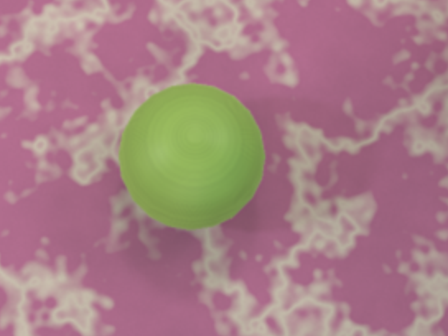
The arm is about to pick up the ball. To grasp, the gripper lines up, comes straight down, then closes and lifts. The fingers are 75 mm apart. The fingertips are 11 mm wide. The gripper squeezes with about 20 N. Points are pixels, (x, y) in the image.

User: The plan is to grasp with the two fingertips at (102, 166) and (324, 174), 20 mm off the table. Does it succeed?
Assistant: Yes.
